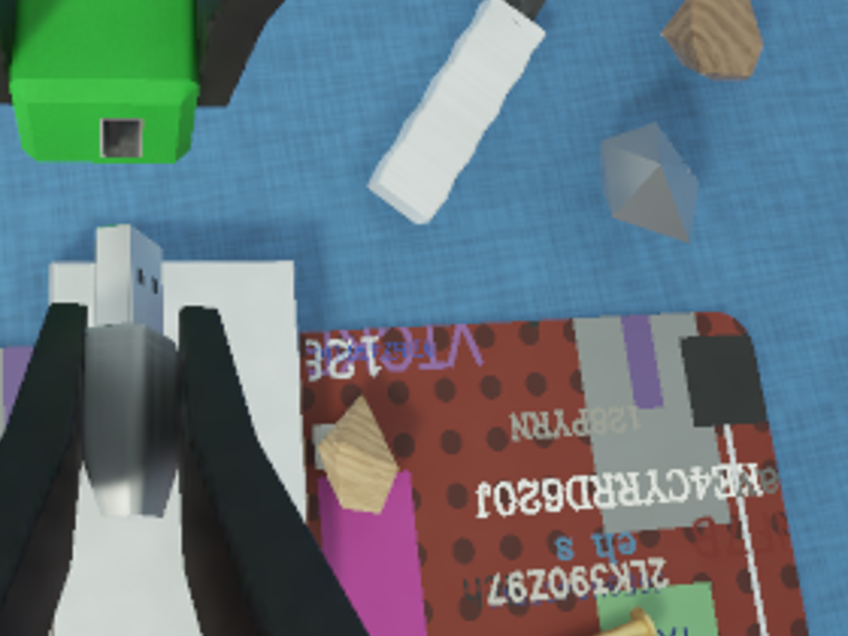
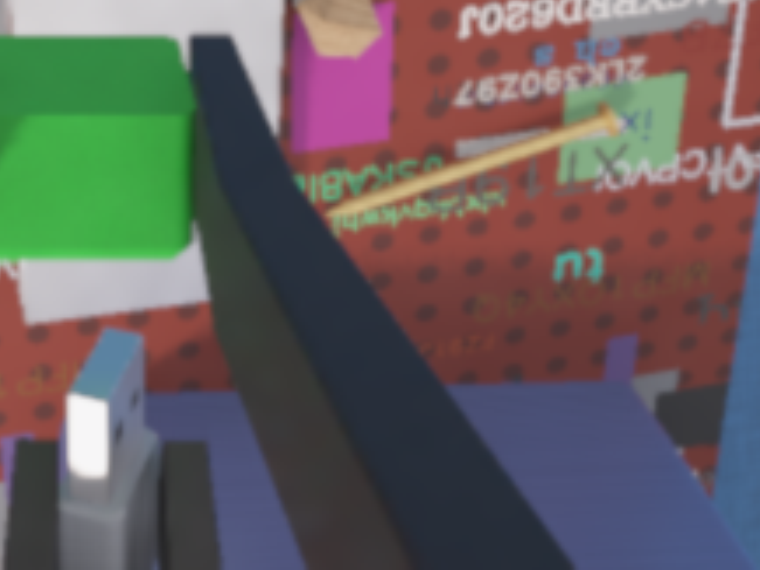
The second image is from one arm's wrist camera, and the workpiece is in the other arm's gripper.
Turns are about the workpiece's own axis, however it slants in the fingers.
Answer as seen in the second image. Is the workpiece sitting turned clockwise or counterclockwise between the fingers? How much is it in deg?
Clockwise, 21°
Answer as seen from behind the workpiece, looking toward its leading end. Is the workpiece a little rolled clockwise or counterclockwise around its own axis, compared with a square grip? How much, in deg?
Counterclockwise, 21°
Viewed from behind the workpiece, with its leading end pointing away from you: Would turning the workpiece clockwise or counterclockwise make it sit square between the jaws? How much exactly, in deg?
Clockwise, 21°
